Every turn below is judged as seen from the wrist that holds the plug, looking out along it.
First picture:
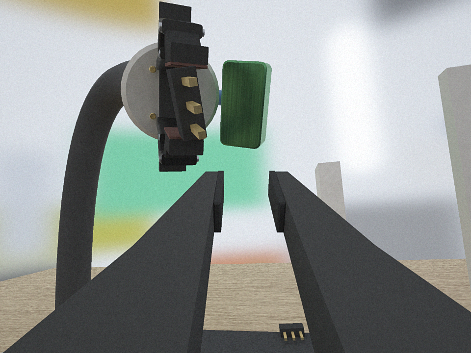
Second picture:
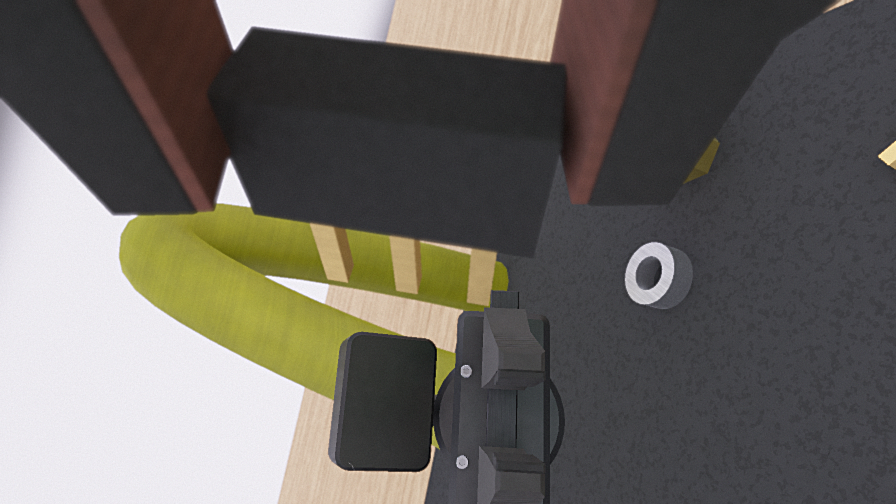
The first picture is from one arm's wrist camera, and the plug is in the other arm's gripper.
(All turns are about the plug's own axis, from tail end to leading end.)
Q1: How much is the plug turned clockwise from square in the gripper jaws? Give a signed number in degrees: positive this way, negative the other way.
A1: +13
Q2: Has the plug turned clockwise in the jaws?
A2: Yes
